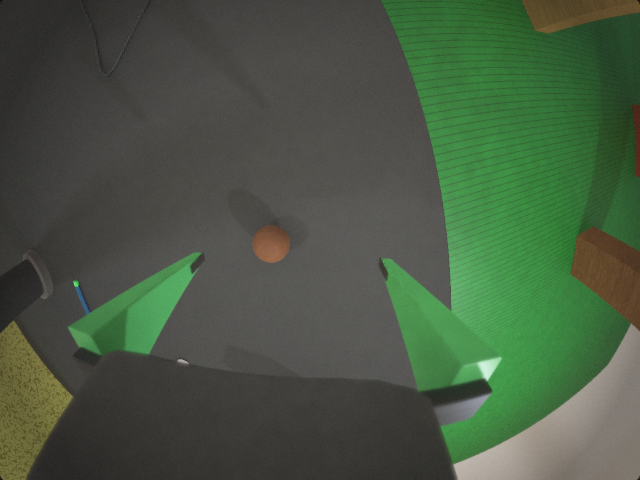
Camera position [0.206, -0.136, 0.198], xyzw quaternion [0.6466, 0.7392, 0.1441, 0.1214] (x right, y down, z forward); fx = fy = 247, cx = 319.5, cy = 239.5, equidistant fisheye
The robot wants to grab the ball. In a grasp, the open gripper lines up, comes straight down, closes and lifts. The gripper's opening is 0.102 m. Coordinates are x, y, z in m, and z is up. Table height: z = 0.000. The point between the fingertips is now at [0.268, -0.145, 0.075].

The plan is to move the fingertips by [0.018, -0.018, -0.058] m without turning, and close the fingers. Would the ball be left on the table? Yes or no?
No

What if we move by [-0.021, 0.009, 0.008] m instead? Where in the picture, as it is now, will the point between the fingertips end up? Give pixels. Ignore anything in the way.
[308, 230]

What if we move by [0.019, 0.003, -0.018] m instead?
[294, 274]

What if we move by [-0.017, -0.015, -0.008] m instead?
[266, 222]

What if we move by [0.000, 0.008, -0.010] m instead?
[304, 253]

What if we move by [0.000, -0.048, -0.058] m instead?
[236, 219]

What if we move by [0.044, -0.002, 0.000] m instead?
[281, 319]

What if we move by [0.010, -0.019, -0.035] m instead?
[266, 246]
